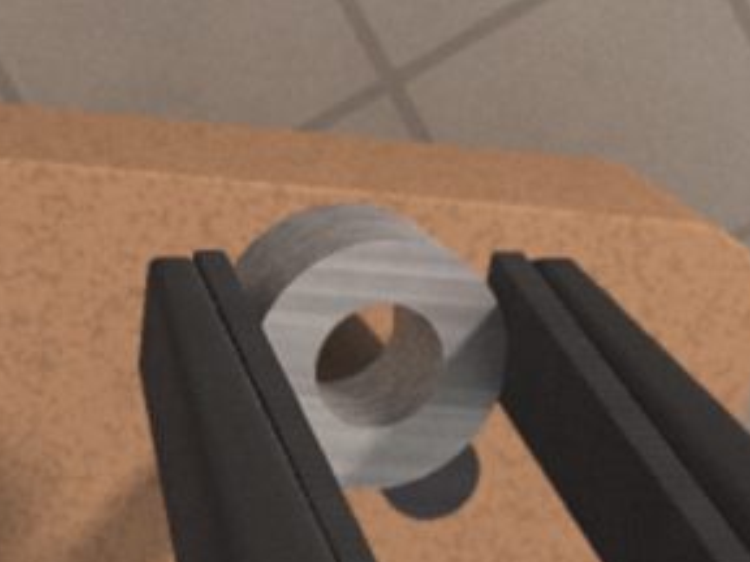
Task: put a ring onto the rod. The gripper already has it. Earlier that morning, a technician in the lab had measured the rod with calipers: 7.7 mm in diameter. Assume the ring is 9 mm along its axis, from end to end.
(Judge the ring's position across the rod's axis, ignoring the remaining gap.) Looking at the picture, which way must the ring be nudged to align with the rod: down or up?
Down
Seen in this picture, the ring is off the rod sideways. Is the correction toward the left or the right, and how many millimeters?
Toward the right, 10.6 mm
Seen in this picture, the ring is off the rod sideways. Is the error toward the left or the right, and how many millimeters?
Toward the left, 10.6 mm
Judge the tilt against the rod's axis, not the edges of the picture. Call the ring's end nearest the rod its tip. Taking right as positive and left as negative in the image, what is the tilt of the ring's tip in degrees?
-5°
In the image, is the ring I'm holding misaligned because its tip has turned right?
No
